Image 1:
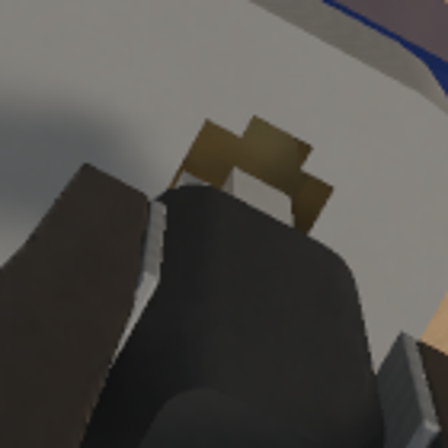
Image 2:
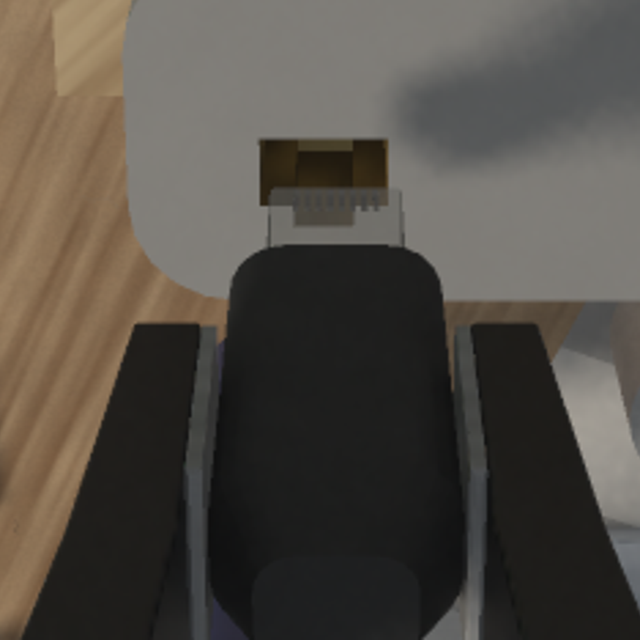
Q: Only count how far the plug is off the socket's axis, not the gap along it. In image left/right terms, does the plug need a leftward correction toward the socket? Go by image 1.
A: No
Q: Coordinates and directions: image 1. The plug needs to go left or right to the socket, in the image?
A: Right
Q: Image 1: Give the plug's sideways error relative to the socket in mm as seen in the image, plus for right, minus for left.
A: -2 mm
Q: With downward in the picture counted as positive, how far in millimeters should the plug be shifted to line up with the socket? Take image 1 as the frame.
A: -1 mm
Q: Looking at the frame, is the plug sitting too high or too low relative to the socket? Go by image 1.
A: Too low
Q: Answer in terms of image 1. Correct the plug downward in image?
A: No
